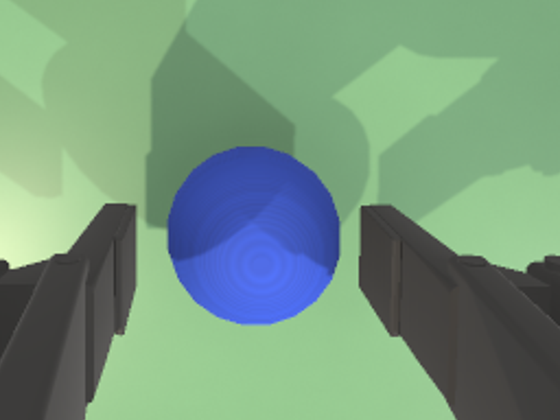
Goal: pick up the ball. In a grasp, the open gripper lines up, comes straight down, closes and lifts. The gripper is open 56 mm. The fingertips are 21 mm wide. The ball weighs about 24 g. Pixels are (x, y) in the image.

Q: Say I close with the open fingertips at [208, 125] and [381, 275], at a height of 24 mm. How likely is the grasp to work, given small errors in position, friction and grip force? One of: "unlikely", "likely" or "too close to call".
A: likely
